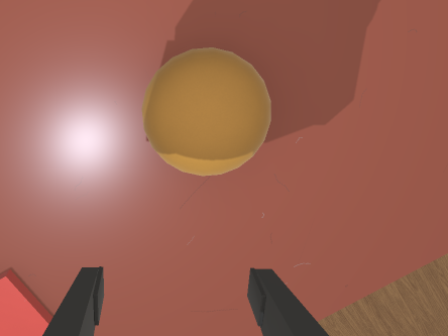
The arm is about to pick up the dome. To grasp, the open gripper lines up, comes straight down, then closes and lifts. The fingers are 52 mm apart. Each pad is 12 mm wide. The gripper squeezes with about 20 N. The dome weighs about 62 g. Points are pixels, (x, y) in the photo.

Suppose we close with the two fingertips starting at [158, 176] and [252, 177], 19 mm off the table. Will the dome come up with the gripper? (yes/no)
no
